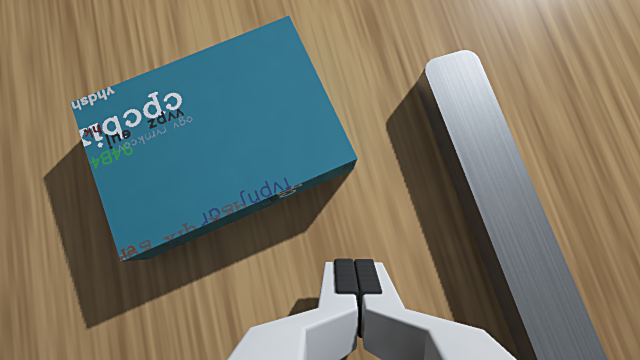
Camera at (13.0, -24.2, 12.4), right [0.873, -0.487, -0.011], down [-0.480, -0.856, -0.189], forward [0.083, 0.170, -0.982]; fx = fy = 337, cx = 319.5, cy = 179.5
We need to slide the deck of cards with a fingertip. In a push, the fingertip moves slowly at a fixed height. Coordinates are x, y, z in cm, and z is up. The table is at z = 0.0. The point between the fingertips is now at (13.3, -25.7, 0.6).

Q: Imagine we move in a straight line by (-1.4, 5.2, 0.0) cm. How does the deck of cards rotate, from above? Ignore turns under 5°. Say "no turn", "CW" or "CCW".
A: no turn
